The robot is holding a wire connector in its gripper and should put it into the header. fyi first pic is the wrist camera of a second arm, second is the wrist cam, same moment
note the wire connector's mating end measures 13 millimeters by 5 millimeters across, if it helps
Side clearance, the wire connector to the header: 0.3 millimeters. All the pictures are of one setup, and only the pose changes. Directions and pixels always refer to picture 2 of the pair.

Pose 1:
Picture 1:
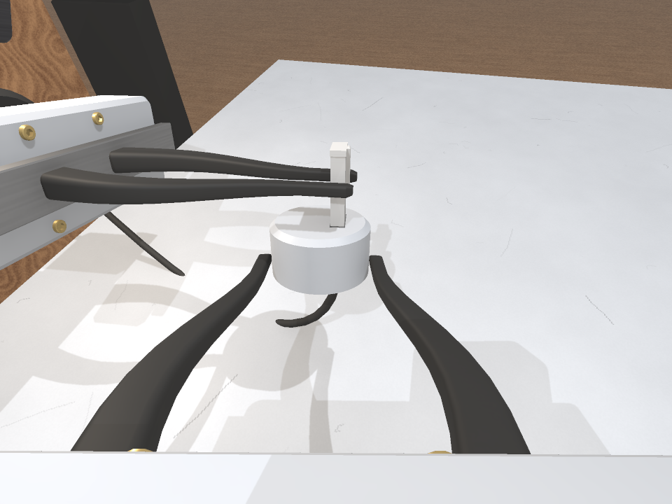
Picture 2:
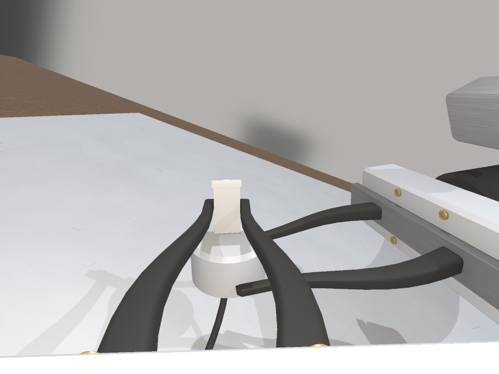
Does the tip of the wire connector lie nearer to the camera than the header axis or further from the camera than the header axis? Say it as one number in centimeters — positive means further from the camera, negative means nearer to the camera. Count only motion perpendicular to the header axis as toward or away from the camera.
0.00

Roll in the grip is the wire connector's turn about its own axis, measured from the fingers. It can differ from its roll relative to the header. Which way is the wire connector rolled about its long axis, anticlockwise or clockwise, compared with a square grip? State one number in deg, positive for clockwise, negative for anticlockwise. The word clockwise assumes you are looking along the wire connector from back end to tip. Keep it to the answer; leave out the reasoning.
-4

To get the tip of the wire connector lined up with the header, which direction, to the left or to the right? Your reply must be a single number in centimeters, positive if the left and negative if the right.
0.01
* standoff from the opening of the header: 0.02 cm

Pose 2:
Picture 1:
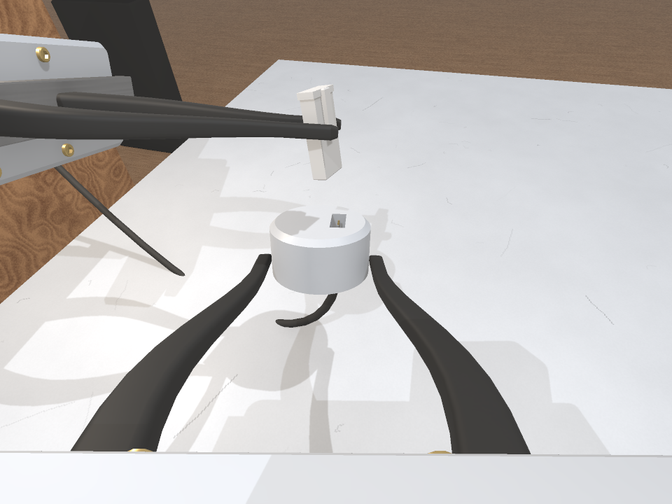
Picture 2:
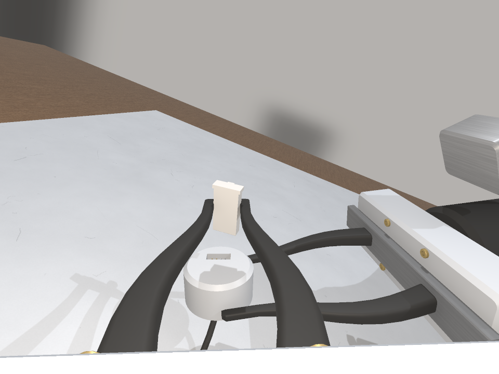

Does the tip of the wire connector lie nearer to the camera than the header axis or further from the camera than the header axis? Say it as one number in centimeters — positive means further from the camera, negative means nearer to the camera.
-0.37

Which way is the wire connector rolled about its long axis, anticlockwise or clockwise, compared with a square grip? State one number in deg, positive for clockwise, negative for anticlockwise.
21

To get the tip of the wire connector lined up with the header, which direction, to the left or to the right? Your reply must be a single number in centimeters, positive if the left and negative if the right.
0.41
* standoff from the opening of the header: 1.89 cm

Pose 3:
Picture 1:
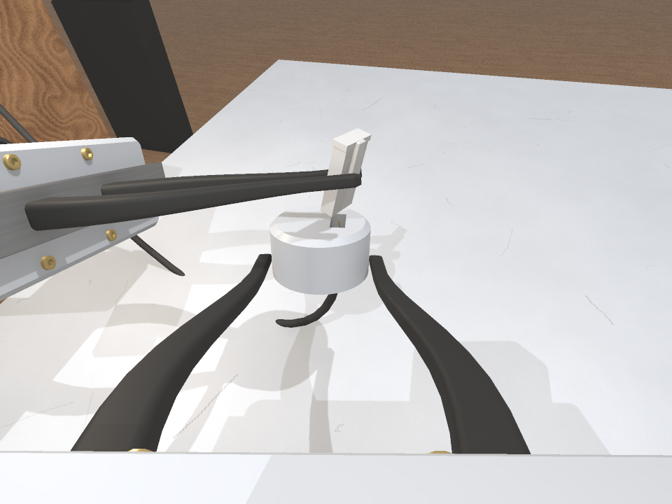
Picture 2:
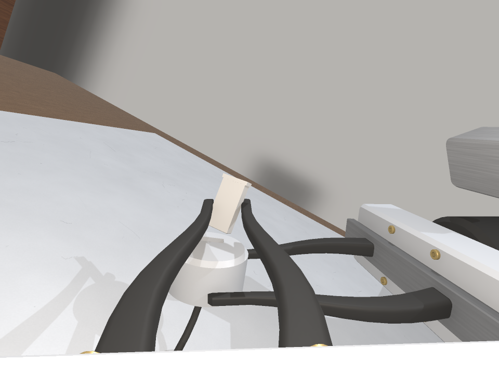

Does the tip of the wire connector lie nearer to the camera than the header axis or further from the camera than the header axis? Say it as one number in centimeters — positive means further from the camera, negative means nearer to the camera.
-0.07

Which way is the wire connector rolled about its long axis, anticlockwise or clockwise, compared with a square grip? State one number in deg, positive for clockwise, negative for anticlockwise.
27

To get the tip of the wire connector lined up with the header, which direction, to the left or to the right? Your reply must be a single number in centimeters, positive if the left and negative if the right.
0.31
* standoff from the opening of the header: 0.63 cm
